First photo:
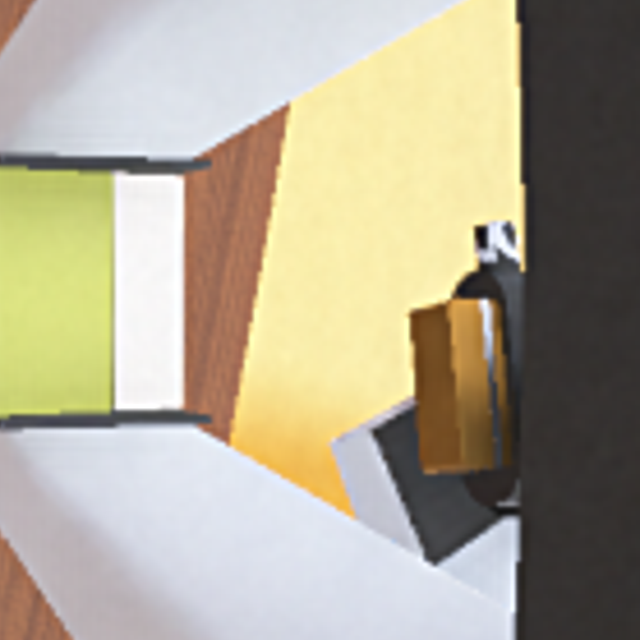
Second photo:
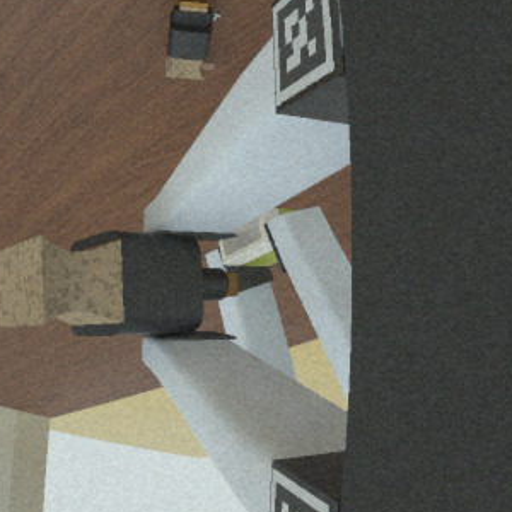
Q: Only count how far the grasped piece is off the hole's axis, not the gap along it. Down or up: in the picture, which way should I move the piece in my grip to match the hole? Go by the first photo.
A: up

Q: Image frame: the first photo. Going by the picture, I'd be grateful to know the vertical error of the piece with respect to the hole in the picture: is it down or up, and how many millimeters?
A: Down, 11.3 mm

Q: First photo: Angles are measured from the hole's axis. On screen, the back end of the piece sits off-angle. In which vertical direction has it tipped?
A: Down

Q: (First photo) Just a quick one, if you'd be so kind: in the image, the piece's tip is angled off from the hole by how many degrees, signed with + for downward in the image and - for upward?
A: -3°

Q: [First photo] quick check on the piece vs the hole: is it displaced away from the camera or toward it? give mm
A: toward the camera, 21.9 mm
